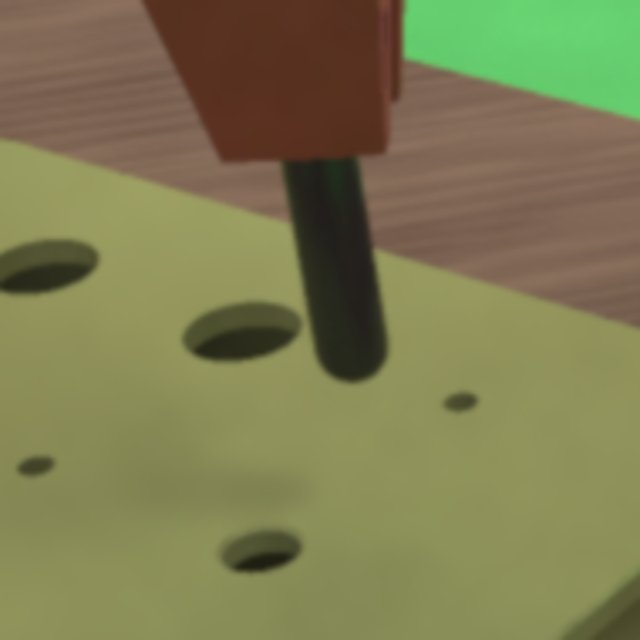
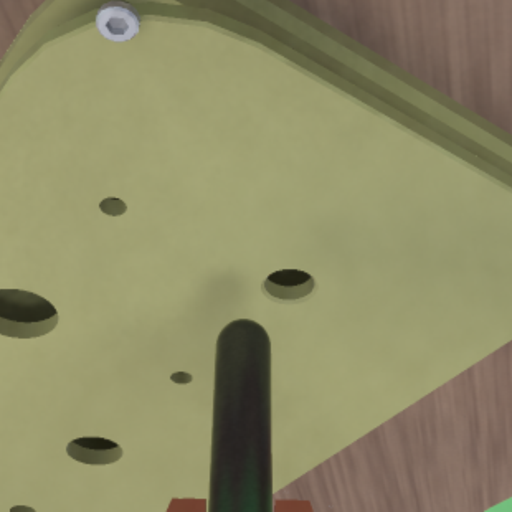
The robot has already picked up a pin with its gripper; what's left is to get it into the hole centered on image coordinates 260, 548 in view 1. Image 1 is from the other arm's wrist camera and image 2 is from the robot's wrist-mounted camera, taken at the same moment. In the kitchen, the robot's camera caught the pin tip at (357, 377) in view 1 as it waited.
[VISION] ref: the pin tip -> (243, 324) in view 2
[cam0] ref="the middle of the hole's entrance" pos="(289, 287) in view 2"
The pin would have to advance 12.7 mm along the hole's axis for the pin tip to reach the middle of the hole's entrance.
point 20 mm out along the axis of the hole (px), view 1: (219, 344)
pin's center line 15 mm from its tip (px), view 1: (329, 219)
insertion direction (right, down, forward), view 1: [0.04, 0.82, 0.57]
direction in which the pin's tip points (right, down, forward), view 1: [0.04, 0.82, 0.57]
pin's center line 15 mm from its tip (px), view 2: (241, 446)
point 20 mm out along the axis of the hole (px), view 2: (293, 426)
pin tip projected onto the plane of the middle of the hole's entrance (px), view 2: (245, 239)
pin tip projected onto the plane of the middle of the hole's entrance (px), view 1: (378, 503)

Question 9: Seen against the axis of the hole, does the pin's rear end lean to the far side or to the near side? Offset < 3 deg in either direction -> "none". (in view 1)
none

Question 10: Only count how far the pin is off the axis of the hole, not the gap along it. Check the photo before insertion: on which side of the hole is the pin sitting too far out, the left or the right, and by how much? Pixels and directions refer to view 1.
The right, 10.4 mm

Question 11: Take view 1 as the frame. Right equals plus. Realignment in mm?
-10.4 mm

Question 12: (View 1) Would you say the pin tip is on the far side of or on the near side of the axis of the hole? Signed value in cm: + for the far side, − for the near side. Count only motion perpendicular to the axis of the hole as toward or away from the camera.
0.37

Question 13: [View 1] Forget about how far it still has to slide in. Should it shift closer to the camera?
Yes

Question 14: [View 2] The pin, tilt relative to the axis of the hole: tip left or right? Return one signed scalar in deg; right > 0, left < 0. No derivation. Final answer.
0
